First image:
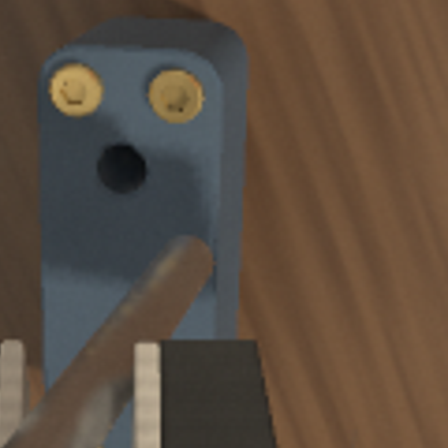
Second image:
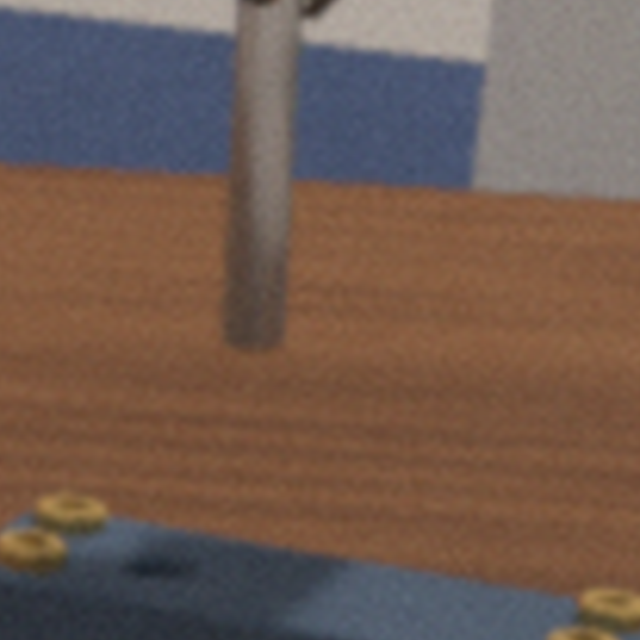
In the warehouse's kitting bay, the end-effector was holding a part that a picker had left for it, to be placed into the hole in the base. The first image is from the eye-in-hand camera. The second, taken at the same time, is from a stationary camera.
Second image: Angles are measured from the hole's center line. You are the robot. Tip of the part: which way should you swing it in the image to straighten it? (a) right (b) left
b

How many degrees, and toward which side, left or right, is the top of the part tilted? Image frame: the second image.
2 degrees, left

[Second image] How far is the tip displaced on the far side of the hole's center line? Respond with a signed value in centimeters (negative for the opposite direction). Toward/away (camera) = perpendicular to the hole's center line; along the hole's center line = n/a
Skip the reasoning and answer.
1.10

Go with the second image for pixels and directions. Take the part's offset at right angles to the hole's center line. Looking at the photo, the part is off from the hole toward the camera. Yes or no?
No

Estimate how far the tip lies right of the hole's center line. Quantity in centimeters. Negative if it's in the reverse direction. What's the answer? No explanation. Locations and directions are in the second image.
0.68

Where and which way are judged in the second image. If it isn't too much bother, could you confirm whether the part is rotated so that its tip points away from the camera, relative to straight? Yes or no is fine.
Yes
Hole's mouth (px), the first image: (120, 170)
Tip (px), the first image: (188, 259)
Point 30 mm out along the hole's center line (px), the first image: (51, 251)
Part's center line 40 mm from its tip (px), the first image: (75, 415)
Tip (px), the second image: (251, 342)
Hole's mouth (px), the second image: (155, 565)
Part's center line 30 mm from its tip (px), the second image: (268, 28)
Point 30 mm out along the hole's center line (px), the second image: (186, 248)
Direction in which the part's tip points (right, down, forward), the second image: [-0.04, 0.97, 0.22]
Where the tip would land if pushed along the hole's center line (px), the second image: (232, 537)
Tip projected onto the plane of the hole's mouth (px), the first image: (215, 207)
